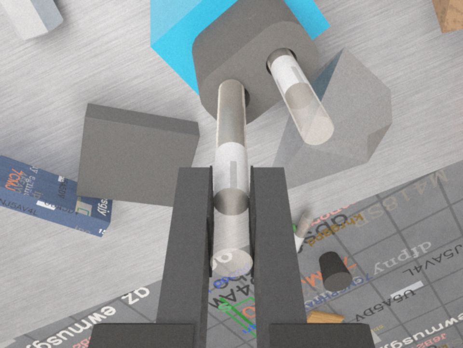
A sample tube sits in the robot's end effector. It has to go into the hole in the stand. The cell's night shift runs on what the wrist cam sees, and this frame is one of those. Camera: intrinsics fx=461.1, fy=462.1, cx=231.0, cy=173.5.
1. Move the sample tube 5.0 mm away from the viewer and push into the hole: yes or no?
No. Swing the sample tube's back end 8 degrees to the right and 2 degrees away from the viewer, pivoting on its tip. Then make that move, and slide it straight in.
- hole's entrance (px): (234, 99)
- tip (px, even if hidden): (231, 90)
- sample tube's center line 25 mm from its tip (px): (231, 123)
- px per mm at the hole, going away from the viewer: 2.2
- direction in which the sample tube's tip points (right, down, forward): [0.00, -0.61, 0.79]
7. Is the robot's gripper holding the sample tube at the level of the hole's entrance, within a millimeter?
yes
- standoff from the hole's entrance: 0.8 mm
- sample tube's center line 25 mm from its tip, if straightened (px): (241, 123)
